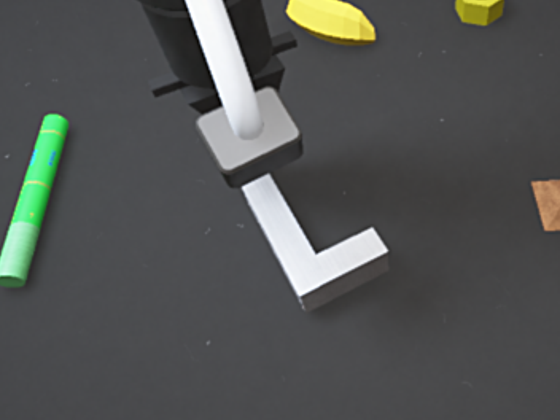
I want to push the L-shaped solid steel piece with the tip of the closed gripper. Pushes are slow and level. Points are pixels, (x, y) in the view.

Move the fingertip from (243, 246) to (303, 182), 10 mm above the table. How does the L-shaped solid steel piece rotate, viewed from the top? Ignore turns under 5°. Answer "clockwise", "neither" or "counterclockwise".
clockwise
